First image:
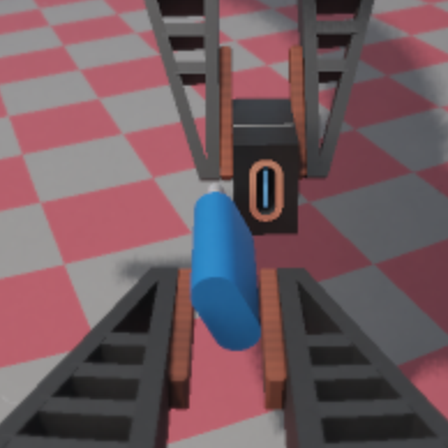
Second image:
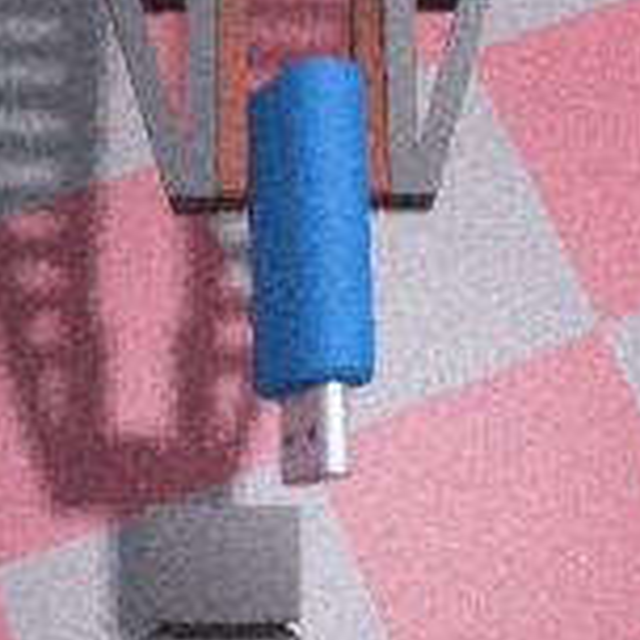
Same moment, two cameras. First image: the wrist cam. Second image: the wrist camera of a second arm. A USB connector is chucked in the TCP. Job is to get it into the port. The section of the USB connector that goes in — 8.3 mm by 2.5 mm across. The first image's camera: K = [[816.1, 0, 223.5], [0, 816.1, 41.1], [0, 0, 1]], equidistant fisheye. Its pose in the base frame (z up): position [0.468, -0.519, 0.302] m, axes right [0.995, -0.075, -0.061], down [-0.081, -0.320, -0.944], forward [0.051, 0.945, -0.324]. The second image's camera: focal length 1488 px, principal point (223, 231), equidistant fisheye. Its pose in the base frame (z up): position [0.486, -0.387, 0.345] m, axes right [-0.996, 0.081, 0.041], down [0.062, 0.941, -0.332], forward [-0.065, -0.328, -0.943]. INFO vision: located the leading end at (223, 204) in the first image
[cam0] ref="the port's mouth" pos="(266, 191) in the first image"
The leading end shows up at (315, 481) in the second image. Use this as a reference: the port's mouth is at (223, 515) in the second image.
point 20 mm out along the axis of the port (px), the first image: (271, 251)
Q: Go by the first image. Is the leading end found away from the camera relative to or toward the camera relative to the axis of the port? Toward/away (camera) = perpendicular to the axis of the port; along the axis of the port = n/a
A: away
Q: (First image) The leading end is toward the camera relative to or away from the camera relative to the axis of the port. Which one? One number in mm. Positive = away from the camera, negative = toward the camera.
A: 0.8
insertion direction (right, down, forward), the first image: [0.01, -0.26, 0.96]
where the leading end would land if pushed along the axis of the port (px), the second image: (315, 516)
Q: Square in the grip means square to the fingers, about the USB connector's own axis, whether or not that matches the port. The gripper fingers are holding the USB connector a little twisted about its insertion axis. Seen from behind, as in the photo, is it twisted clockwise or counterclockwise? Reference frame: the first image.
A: Counterclockwise
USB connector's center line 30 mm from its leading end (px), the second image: (303, 105)
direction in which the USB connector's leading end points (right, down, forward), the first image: [-0.01, -0.27, 0.96]
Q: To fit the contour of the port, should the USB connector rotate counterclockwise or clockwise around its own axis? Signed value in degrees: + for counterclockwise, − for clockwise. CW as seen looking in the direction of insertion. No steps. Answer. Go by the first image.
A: -26
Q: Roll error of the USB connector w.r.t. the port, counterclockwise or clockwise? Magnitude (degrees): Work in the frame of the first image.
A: counterclockwise, 26°
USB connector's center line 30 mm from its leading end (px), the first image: (226, 308)
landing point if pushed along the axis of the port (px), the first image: (224, 196)
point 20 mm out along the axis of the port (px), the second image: (223, 254)
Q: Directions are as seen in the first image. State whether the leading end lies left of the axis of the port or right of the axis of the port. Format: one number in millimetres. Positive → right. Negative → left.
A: -7.0
